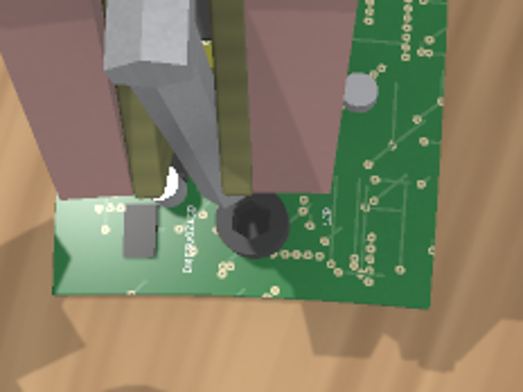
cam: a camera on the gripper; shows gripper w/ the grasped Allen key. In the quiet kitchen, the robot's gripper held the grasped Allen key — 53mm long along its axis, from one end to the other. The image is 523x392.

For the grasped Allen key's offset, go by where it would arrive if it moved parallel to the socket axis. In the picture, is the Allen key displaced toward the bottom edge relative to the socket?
No
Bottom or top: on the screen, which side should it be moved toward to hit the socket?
bottom
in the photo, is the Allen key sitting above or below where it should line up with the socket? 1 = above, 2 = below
1
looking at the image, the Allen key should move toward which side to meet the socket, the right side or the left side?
the right side
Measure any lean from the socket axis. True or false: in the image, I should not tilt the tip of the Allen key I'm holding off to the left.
True
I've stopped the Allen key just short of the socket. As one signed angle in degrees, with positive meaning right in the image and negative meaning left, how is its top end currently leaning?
1.9°
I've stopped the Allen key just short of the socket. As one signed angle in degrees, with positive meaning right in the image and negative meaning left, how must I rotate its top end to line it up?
-1.9°
